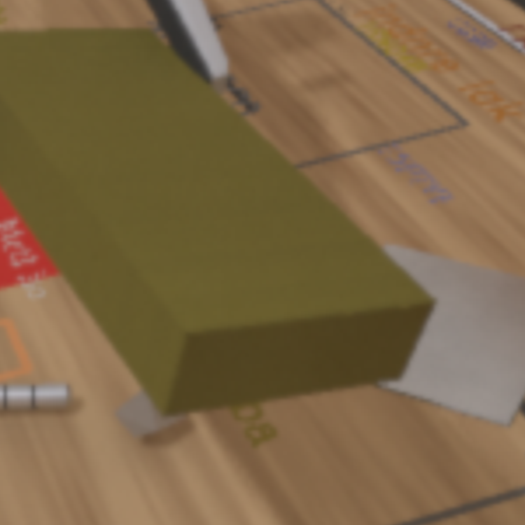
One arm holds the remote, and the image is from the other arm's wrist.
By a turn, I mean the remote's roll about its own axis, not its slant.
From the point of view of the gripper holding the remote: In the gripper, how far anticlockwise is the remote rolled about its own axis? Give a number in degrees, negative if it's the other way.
16

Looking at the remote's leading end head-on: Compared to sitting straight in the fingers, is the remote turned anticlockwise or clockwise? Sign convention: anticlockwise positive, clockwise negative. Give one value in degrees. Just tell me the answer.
-16

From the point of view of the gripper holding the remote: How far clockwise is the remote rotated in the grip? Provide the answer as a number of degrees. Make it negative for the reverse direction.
-16
